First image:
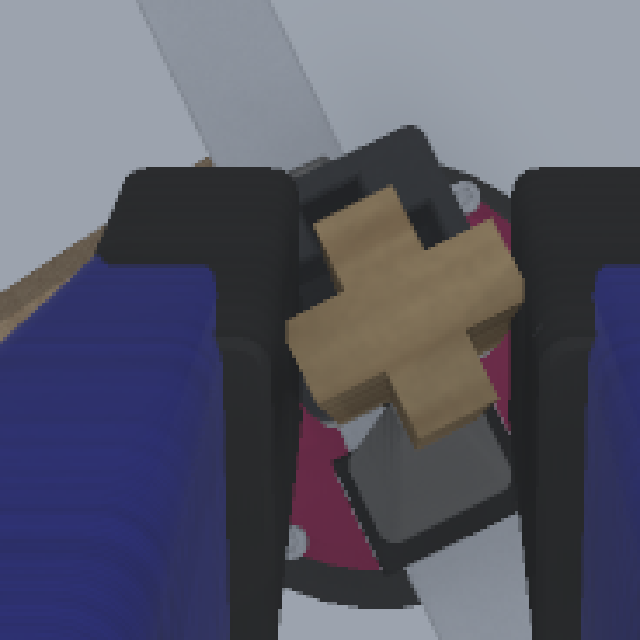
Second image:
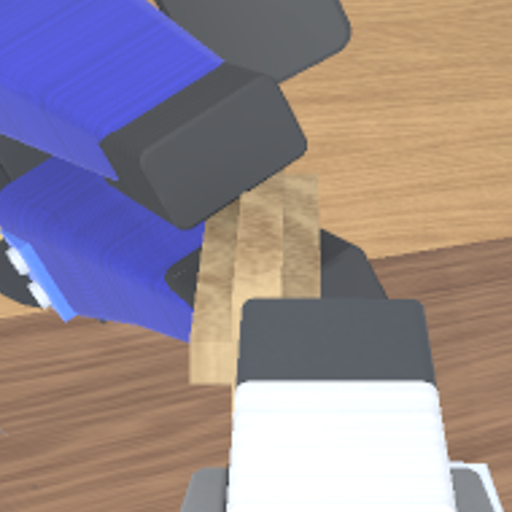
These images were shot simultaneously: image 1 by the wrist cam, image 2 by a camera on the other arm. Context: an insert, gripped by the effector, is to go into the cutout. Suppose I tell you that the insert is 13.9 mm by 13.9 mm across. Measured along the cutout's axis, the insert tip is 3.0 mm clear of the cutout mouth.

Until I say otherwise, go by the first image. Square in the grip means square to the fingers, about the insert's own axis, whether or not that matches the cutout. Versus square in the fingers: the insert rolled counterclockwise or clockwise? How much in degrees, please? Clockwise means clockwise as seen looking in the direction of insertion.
26.7° counterclockwise

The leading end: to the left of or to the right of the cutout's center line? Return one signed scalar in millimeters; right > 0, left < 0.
3.2

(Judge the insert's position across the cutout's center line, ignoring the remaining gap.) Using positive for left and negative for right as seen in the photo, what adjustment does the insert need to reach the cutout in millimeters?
+3.2 mm

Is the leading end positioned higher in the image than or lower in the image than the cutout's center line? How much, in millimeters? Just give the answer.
7.2 mm lower

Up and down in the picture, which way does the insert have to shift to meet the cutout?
Up

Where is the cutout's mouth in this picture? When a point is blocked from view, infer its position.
(365, 269)

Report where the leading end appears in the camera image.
(405, 356)

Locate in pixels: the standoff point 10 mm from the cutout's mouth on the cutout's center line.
(362, 256)

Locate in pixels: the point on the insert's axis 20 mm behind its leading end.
(405, 339)

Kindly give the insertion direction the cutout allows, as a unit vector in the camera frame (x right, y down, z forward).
[0.00, 0.18, 0.98]

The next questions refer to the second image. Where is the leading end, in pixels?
(256, 363)

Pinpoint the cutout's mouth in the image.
(331, 376)

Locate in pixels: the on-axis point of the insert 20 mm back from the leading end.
(260, 275)

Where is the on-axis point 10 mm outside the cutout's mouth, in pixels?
(330, 328)

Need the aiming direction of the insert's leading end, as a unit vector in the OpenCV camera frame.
[0.03, 0.48, -0.88]

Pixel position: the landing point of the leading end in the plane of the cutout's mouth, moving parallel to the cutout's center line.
(255, 378)

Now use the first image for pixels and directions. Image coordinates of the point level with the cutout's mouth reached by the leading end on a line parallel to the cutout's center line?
(405, 359)
